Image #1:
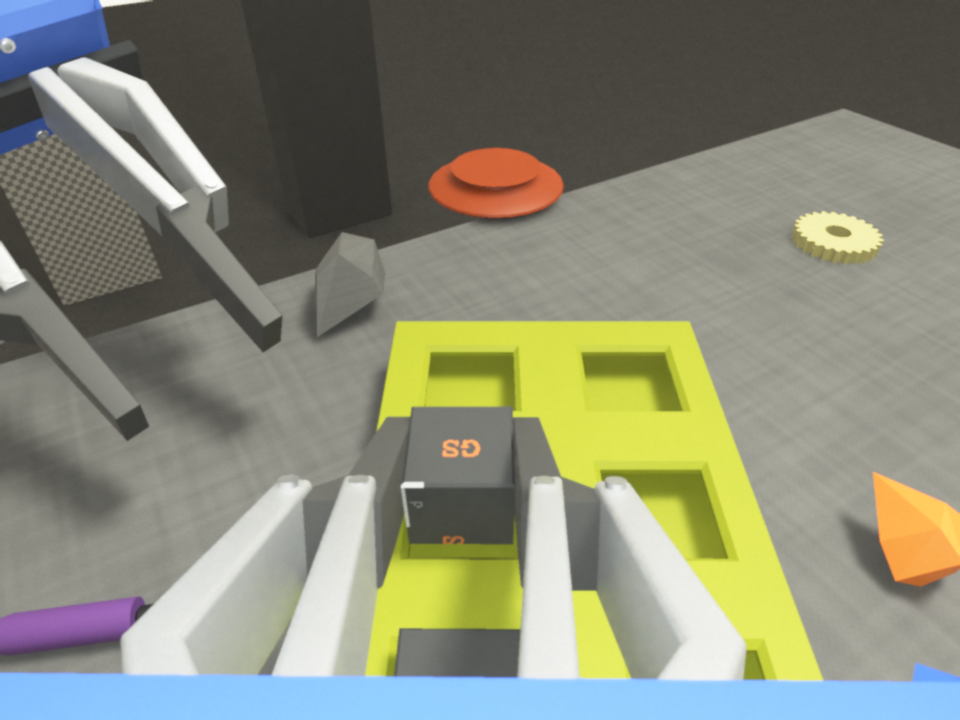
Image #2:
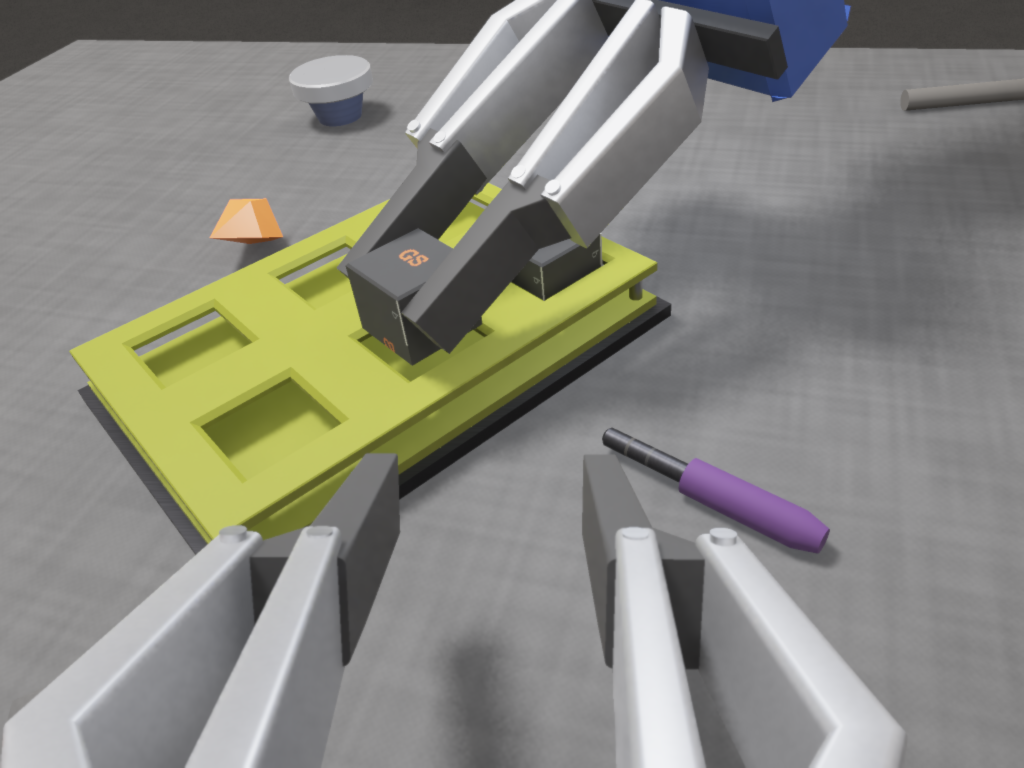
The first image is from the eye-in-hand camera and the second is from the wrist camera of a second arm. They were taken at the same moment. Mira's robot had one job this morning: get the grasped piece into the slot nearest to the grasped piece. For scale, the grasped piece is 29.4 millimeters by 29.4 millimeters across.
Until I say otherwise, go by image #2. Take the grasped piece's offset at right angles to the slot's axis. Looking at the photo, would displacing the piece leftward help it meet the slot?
Yes
